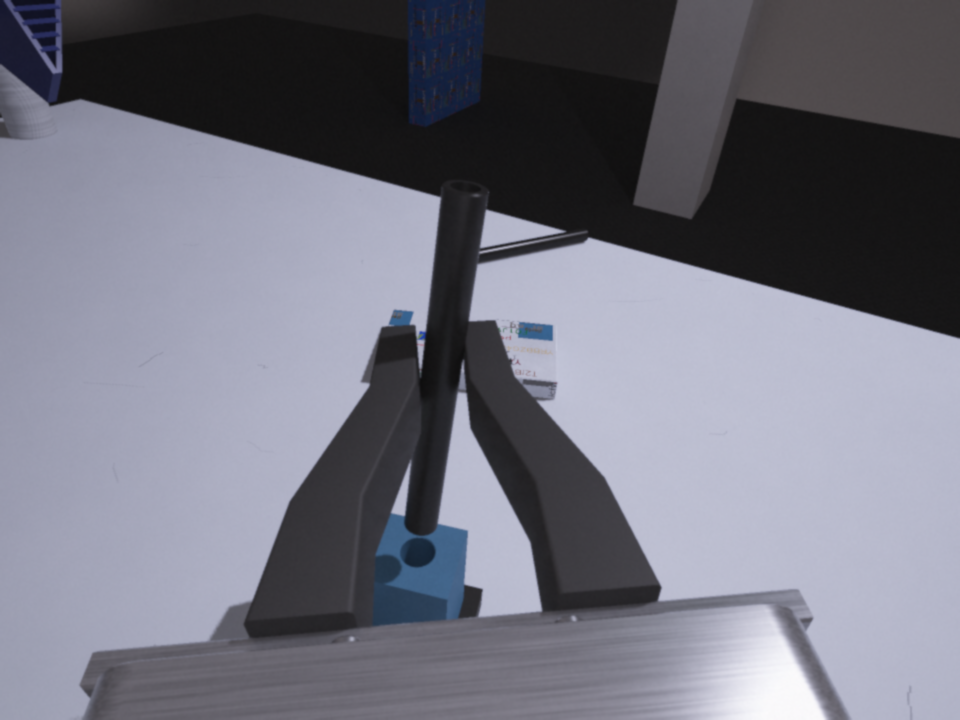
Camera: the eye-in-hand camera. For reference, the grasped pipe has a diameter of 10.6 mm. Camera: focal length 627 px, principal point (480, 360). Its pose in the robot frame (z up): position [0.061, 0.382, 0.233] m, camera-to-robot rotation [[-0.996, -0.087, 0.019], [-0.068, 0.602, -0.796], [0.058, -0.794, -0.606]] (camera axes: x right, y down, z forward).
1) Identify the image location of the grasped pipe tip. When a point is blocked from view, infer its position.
(420, 522)
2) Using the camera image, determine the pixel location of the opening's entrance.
(417, 551)
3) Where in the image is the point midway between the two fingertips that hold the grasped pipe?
(440, 348)
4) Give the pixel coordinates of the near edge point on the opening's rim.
(417, 566)
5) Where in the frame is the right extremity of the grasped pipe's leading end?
(437, 523)
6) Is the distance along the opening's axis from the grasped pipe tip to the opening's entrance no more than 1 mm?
no
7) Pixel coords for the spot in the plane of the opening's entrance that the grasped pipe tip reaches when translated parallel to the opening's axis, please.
(420, 558)
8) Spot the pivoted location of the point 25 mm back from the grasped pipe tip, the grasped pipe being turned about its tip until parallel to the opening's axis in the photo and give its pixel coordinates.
(421, 467)
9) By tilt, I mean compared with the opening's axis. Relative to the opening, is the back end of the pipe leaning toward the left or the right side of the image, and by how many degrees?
Toward the right side, 5 degrees
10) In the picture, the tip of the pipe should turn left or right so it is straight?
right
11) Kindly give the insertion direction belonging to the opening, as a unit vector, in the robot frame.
[0.00, 0.00, -1.00]
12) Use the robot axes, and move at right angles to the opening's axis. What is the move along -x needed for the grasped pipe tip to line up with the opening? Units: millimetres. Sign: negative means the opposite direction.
-1.5
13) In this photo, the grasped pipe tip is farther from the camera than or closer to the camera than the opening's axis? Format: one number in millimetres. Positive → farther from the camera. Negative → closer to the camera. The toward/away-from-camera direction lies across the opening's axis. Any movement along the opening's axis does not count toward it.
-2.6
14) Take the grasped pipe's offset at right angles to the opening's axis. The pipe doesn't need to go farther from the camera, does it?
Yes, it does.
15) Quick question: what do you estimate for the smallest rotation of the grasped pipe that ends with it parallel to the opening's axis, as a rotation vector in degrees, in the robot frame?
[-6, 5, 0]
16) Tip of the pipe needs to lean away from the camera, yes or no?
Yes
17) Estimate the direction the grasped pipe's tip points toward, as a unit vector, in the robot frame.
[0.08, 0.10, -0.99]
